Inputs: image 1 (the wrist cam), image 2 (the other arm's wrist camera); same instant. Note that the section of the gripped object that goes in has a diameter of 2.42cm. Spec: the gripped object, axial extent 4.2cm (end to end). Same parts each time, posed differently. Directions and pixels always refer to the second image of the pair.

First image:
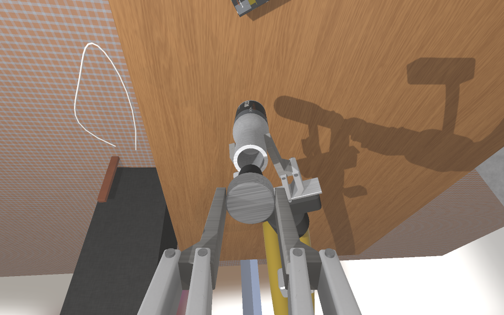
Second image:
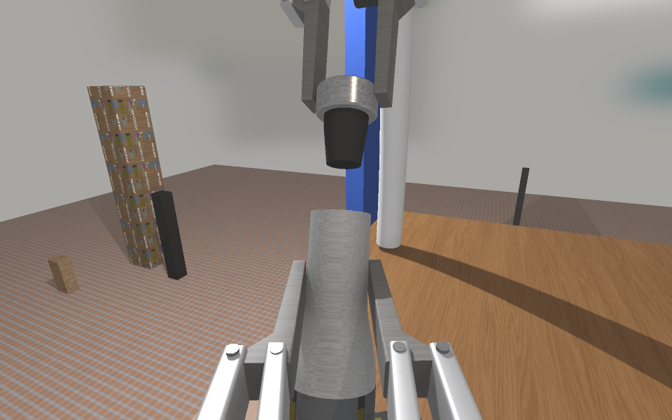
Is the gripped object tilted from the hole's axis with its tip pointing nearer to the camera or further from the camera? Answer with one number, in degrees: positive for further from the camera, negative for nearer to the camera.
0

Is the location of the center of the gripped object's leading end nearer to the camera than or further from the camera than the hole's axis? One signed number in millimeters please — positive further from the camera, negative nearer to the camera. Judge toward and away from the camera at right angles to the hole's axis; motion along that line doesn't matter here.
0.0
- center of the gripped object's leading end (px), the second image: (343, 164)

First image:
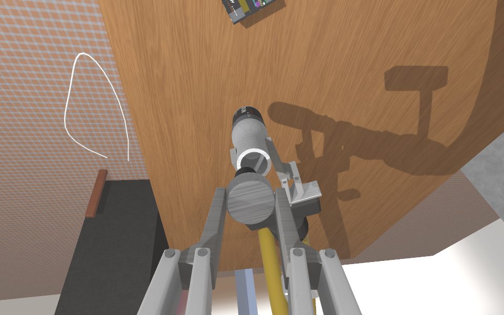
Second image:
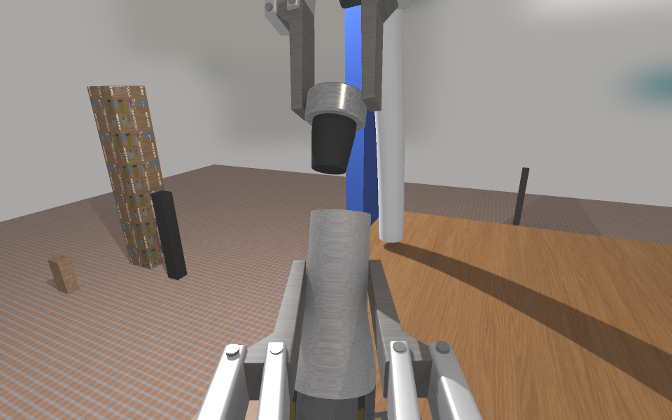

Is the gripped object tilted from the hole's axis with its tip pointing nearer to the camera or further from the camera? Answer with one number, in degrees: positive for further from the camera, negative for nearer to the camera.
-1

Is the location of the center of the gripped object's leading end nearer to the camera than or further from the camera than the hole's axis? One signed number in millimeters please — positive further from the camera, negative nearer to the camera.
+2.3
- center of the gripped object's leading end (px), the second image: (328, 169)

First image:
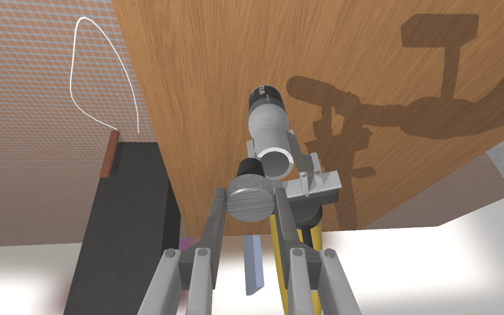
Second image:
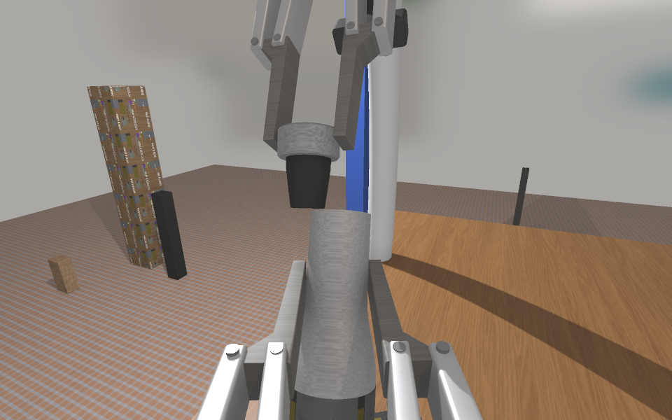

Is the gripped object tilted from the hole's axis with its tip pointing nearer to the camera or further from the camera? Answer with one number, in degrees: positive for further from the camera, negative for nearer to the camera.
+6

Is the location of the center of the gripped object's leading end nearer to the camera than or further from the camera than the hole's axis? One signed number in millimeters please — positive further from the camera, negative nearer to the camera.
+6.0
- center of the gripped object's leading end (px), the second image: (307, 207)
